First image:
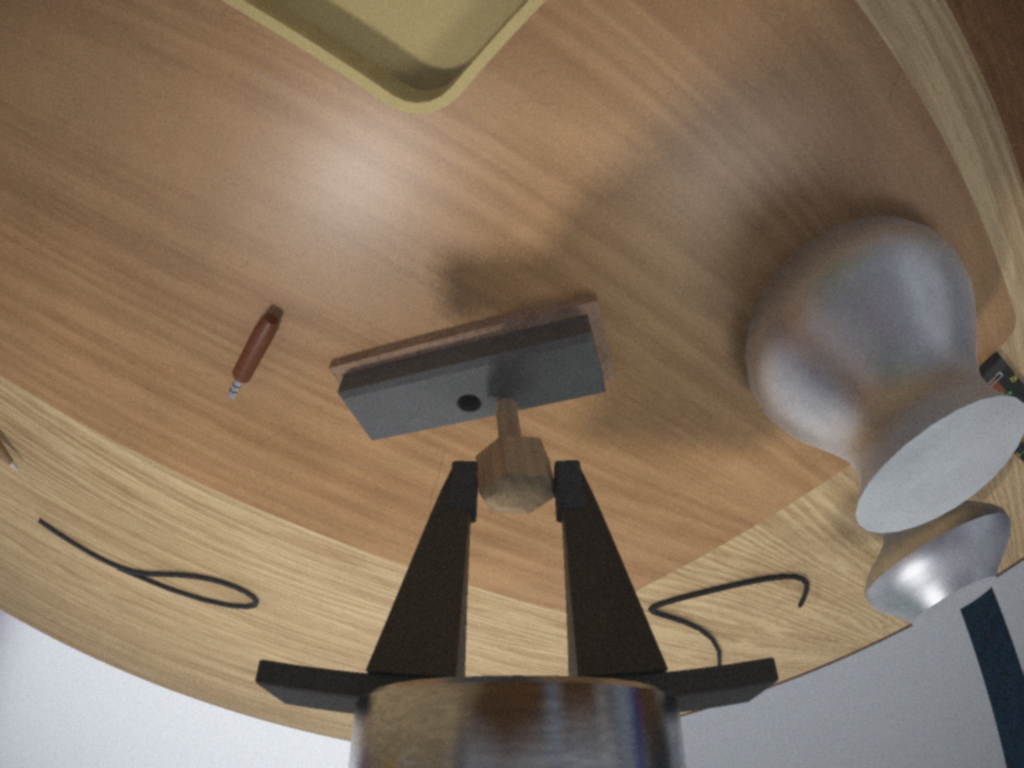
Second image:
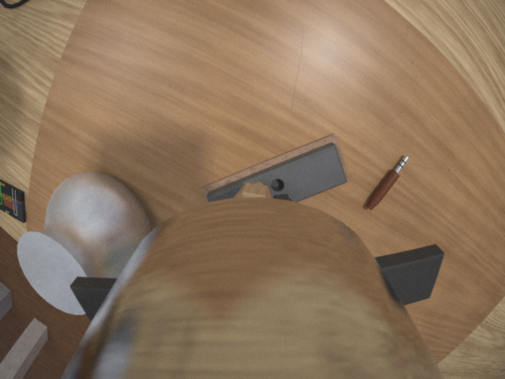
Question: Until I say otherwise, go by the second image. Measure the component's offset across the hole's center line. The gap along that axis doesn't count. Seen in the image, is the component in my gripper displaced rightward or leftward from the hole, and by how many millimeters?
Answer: Leftward, 11.3 mm
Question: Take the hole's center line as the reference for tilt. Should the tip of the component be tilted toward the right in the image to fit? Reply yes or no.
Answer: no
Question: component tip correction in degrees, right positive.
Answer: -6.4
